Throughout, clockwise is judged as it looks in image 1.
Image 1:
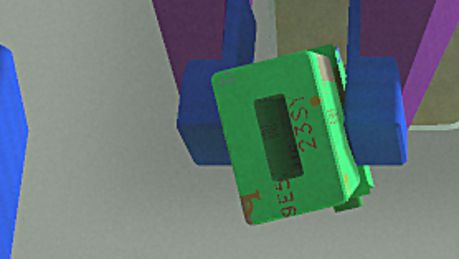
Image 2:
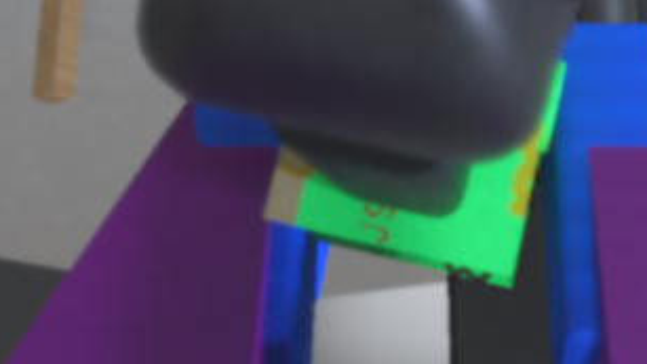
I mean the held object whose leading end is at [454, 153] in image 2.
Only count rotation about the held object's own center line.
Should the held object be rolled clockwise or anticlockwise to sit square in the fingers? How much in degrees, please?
clockwise, 13°
